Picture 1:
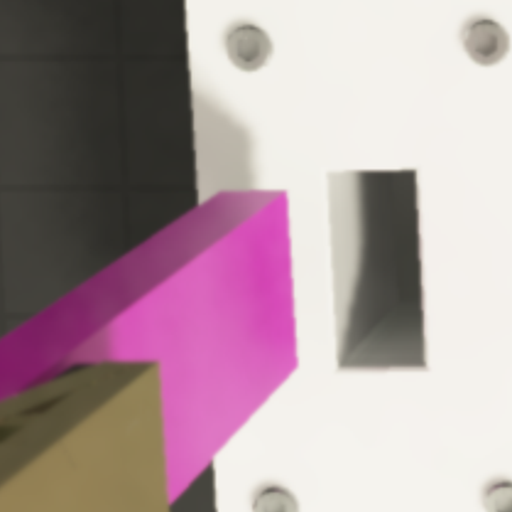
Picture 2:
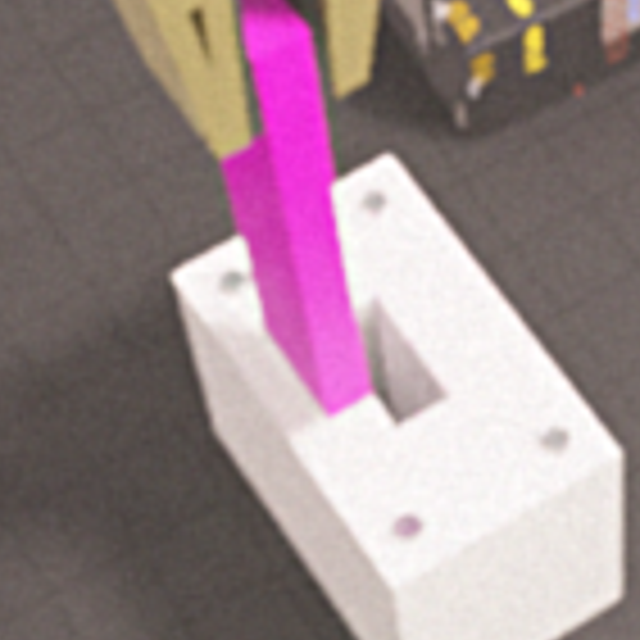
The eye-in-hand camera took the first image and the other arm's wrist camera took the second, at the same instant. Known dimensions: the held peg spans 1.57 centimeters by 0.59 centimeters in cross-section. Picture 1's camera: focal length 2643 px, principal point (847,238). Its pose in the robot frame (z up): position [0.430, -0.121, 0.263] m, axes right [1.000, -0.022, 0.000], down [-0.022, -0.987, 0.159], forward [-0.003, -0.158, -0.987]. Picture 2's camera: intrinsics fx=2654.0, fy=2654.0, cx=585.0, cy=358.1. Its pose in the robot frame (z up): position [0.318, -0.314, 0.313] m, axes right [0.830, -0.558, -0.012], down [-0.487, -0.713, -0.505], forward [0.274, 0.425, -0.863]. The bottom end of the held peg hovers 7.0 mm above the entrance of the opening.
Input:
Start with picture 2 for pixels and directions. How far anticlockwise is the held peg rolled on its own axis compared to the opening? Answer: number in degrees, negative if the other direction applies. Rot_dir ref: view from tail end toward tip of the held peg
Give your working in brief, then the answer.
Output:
Across its tip, its midline runs from (295,374) to (336,350)
Matched to the opening, that would run from (295,374) to (336,350)
So it's rolled about 0°
Final answer: 0

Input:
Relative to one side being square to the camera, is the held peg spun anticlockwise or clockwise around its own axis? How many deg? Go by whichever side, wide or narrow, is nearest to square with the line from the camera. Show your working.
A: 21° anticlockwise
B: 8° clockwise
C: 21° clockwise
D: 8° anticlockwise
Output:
Across its tip, its midline runs from (295,374) to (336,350)
Square to the camera, that would run from (292,367) to (340,357)
So it's rolled about 21° anticlockwise
Final answer: A

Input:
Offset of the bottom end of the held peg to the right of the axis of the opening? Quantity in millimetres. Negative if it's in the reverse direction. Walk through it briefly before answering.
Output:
Tip at (316,362), opening at (385,359)
Gap along the axis ≈ 7.0 mm
Pushed straight in, it lands at (321,391)
Its miss has a component of 67.9 px to the left
Scale that way ≈ 8.14 px/mm
Offset = 67.9 / 8.14 = 8.3 mm
Final answer: -8.3

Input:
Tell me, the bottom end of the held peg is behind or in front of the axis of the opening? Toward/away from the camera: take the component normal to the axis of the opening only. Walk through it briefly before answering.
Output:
Picture 2: tip at (316,362), opening at (385,359)
Picture 1: tip at (259,279), opening at (375,270)
Let g be the gap along the axis, d the offset away from picture 2's camera, and s the offset to the right in picture 2
s ≈ -8.3 mm
In picture 2 it looks 0.9 mm out along the axis: 0.51 g + 0.86 d + 0.02 s = 0.9
In picture 1 it looks 7.7 mm out along the axis: 0.24 g - 0.88 d - 0.41 s = 7.7
Solving: g = 7.1 mm, d = -3.0 mm
Final answer: in front

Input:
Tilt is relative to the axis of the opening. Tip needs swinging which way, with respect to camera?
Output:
Toward the camera.

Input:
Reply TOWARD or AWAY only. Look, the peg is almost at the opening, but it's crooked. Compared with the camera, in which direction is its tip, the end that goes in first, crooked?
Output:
AWAY

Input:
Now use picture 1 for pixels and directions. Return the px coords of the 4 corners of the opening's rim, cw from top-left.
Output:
(325,171), (415,169), (425,367), (335,369)

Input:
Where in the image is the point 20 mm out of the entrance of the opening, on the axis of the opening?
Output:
(332,311)

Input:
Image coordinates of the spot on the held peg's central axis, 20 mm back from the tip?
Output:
(201,329)

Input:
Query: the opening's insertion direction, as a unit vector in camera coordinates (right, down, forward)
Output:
[0.00, -0.16, 0.99]

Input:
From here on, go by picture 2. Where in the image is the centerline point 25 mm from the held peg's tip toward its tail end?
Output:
(294,256)

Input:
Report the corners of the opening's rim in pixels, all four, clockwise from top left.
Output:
(319,324), (374,293), (451,395), (395,428)

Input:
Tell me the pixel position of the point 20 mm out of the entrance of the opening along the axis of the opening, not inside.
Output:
(372,273)

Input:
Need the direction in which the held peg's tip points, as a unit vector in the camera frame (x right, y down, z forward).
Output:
[0.01, 0.48, 0.88]

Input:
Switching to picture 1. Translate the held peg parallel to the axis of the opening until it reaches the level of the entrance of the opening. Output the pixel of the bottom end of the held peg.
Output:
(276,266)
